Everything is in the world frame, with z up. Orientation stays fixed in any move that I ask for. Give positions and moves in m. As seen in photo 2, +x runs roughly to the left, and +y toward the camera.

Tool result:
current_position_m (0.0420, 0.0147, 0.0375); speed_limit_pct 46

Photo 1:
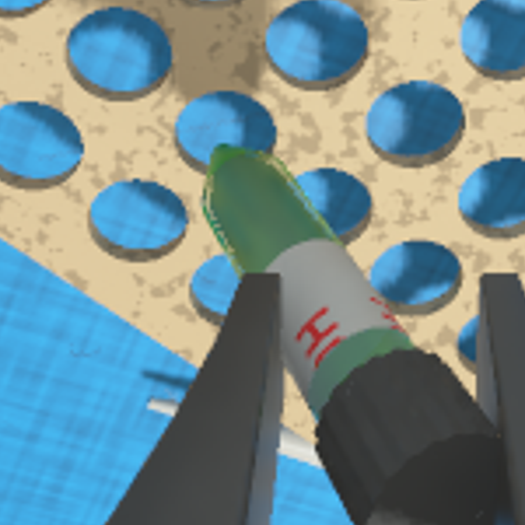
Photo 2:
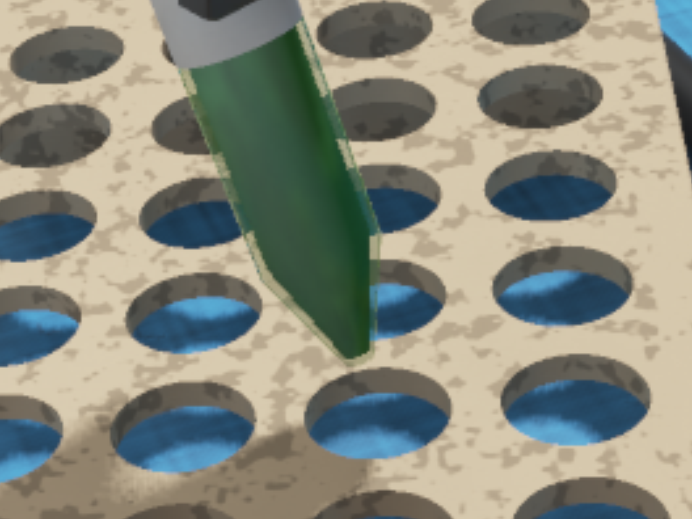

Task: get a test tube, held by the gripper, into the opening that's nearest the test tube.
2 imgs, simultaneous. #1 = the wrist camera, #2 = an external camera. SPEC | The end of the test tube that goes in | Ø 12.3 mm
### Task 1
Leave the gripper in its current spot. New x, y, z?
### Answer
(0.0420, 0.0147, 0.0375)
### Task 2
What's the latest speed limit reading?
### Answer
46%
